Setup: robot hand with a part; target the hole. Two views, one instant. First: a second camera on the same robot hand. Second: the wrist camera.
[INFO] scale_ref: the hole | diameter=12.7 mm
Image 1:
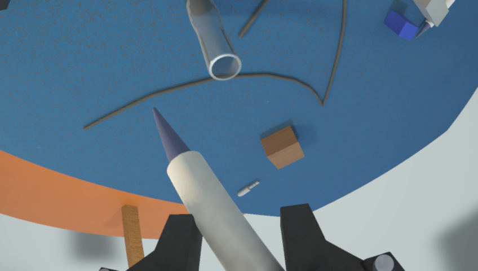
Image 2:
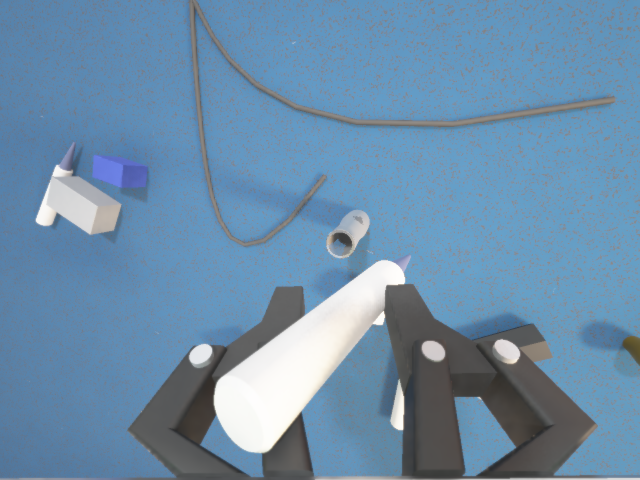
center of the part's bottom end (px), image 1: (154, 109)
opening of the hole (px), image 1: (225, 67)
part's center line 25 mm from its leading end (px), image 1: (177, 152)
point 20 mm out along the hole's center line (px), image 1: (237, 99)
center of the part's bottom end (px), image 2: (409, 256)
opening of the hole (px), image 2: (340, 244)
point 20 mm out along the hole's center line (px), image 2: (332, 254)
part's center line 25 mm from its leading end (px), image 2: (391, 272)
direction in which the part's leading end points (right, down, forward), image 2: [0.53, -0.20, 0.83]
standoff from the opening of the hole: 12.4 mm
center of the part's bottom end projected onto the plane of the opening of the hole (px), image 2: (407, 249)
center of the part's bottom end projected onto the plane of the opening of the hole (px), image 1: (153, 88)
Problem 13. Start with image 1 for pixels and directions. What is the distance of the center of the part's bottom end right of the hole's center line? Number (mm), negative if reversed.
-33.4
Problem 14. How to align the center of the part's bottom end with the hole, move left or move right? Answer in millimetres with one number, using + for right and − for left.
33.4
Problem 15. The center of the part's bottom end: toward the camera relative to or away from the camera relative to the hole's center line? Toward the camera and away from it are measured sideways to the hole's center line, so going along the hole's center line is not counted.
away
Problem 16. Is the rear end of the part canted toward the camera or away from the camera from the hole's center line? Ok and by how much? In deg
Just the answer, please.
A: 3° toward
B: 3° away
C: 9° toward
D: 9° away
A
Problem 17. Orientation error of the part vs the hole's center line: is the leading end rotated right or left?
left
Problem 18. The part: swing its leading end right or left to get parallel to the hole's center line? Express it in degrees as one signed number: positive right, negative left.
18
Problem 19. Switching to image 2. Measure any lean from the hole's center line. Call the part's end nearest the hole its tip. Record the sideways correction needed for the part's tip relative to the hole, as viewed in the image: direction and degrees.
Left, 18°
